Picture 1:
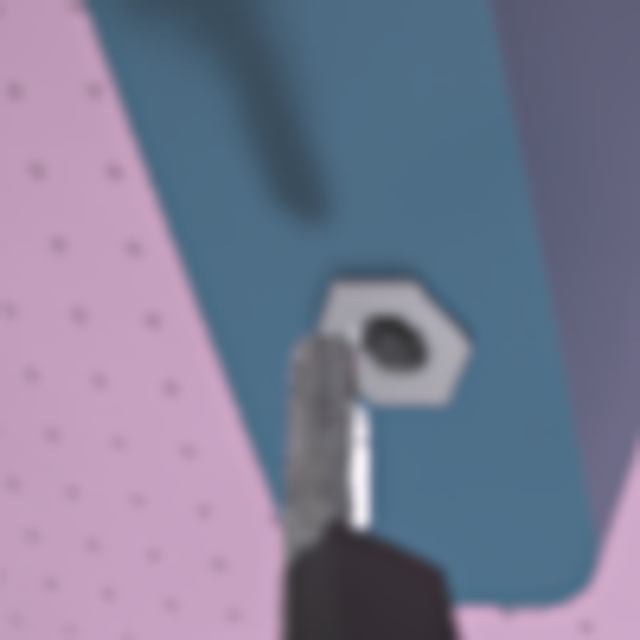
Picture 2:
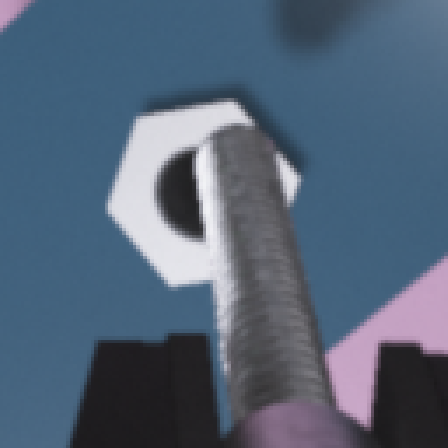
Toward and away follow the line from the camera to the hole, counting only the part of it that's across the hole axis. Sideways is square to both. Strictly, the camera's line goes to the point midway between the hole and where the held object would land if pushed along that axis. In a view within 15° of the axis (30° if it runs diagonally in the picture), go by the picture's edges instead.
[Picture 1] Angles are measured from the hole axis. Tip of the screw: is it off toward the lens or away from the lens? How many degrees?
Away from the lens, 14°
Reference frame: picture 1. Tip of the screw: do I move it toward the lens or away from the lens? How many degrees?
Toward the lens, 14°
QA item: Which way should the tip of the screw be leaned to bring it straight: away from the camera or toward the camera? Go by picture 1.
The tip should be leaned 14° toward the camera.
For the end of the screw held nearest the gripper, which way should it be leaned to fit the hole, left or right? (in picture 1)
left
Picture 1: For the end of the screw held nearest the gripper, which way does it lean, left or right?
right
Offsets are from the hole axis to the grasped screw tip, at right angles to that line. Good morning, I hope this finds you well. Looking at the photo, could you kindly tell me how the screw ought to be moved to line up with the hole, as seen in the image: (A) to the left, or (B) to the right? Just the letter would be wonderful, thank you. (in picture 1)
B
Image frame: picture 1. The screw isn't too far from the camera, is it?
No, it isn't.
